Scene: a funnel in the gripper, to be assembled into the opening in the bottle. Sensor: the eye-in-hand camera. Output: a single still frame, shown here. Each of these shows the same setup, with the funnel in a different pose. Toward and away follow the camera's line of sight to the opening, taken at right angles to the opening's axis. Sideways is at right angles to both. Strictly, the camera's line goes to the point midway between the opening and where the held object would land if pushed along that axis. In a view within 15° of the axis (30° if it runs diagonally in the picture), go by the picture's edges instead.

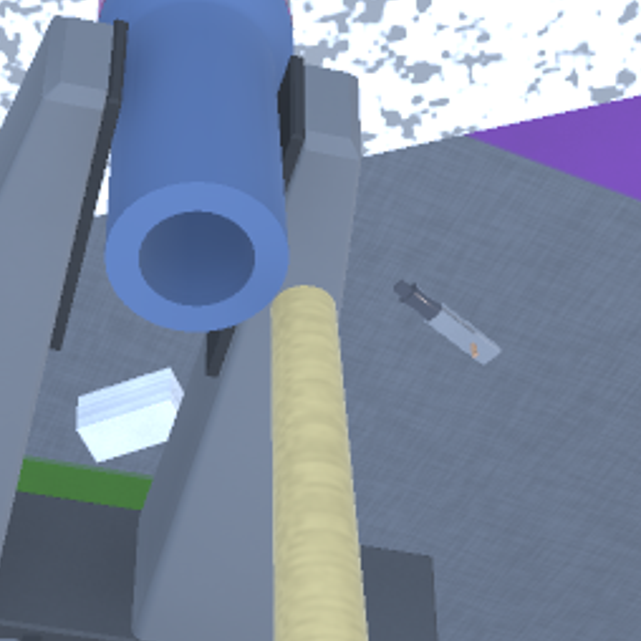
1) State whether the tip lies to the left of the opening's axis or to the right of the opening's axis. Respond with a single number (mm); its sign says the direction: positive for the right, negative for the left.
9.1
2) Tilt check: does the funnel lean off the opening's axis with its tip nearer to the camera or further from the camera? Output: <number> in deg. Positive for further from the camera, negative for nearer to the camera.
-5
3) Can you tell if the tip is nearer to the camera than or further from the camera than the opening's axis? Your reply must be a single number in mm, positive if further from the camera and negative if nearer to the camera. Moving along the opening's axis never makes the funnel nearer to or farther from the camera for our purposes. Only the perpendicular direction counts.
5.8
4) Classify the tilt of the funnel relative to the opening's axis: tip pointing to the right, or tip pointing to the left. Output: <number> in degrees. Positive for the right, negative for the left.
1
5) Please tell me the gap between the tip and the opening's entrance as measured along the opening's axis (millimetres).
0.4

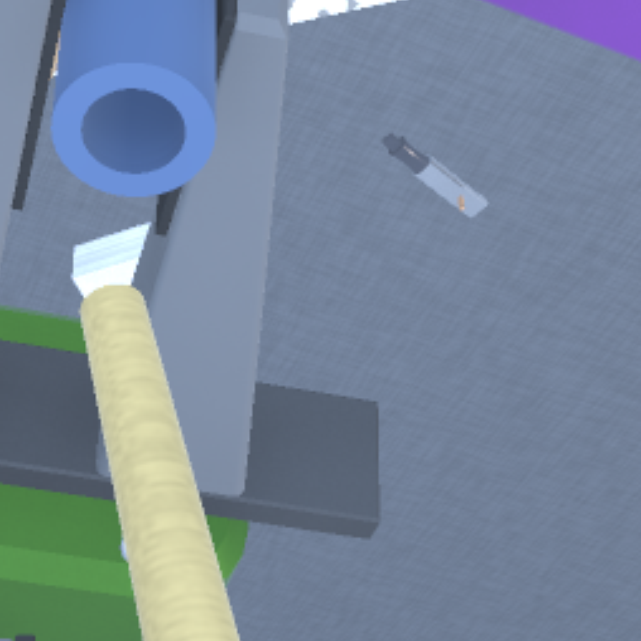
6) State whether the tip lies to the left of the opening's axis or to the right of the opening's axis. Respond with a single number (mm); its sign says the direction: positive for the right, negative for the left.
-1.1
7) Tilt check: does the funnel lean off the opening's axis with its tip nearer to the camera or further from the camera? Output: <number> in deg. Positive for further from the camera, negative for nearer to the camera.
0
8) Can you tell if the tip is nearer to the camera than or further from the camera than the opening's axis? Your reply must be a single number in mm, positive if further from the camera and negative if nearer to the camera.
1.1
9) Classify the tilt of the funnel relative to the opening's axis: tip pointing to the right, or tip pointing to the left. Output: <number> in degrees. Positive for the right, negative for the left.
-11
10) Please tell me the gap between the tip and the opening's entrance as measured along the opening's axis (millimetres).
23.8

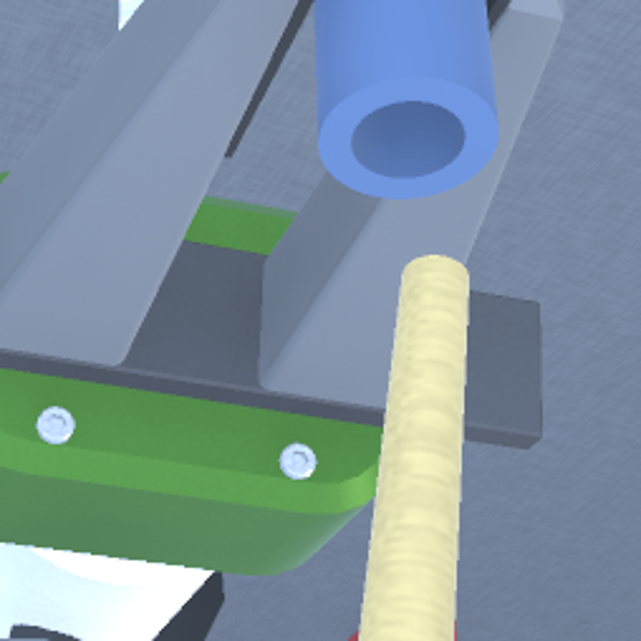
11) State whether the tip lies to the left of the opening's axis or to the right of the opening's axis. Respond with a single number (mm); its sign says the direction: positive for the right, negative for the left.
1.6
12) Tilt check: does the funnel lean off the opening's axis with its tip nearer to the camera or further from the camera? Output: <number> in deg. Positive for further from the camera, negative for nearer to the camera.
6
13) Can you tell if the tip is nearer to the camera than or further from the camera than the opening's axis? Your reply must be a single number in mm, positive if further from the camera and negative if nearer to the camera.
2.8
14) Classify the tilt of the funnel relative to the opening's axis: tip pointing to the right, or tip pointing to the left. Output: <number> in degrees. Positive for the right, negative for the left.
6
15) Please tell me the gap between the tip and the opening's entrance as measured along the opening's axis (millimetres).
13.2

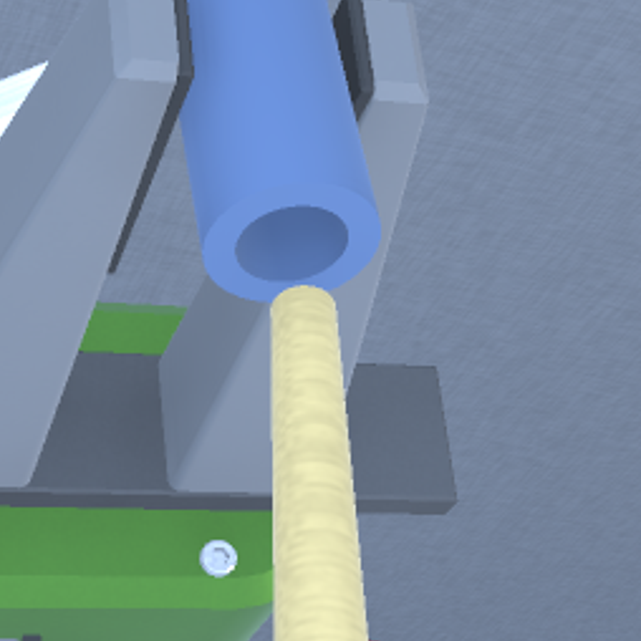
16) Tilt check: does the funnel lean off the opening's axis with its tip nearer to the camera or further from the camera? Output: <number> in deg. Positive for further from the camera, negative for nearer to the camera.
10
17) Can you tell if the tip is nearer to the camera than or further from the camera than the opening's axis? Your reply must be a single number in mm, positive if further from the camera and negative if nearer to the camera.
3.7
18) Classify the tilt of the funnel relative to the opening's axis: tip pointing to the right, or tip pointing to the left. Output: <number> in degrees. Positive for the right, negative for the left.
6
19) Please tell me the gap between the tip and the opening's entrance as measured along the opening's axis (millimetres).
4.5

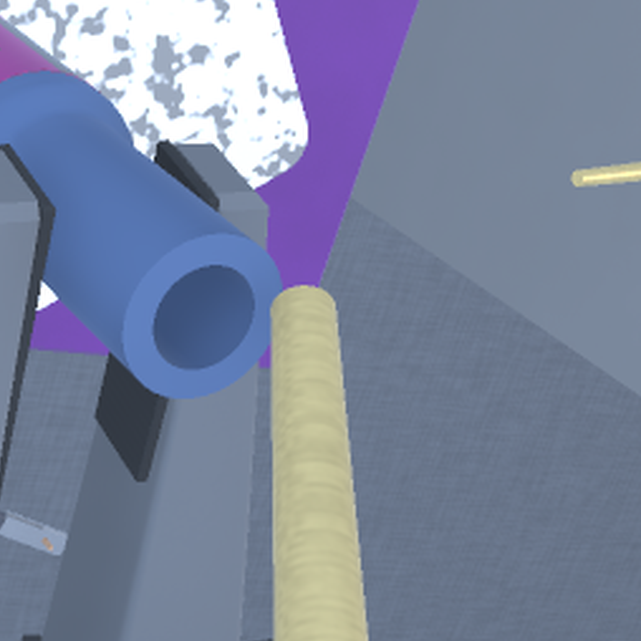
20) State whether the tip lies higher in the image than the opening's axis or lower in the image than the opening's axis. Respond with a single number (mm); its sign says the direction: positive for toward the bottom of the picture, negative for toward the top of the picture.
-6.2
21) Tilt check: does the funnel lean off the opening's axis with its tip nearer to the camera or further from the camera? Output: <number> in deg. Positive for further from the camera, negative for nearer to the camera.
8
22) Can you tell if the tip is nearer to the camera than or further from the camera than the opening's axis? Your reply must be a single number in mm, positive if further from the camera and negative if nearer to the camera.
5.5
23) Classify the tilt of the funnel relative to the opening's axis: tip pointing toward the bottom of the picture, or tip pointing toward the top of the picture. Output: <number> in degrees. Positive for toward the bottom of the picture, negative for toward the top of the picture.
-30
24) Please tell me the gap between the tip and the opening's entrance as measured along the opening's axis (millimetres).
3.0

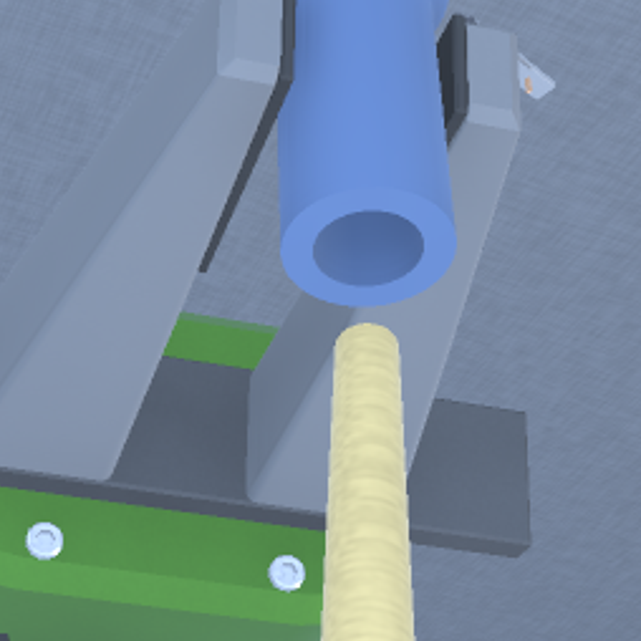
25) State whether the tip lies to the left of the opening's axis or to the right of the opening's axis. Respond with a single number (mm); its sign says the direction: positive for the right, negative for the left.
-0.7
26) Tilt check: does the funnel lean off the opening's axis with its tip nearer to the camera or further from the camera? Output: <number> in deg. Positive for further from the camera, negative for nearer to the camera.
13
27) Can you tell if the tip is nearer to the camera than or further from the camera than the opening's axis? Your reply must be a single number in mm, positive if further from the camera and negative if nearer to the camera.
4.6
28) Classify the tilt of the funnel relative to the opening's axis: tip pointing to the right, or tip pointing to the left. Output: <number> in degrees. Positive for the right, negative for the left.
2
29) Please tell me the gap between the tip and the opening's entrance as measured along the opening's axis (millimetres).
7.8

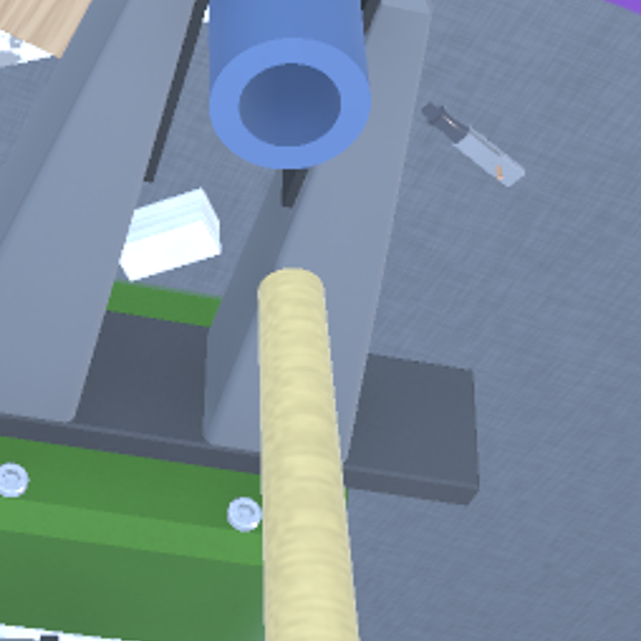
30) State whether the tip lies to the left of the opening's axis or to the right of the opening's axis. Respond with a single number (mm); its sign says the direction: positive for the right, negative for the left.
-0.8
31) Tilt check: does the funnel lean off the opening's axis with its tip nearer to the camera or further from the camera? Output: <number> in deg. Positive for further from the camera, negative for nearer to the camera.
-2
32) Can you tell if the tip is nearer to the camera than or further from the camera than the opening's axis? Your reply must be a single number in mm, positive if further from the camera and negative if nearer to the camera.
-1.3
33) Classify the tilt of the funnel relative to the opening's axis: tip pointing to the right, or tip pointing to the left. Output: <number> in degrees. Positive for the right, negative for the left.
0
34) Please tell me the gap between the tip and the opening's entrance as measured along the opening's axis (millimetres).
27.9

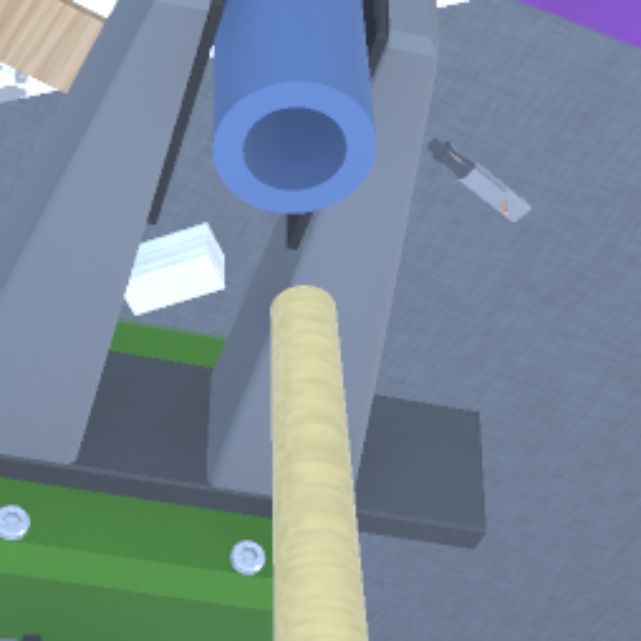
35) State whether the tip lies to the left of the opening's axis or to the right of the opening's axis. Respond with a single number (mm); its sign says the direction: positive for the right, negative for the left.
0.0
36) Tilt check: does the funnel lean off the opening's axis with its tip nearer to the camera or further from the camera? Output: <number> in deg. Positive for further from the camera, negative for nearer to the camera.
0
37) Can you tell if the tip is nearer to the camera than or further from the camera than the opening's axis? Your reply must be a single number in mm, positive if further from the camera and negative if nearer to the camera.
0.0
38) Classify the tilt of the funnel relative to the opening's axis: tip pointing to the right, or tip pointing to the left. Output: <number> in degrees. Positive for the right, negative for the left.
0
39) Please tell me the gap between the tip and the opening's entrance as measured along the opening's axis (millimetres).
22.8
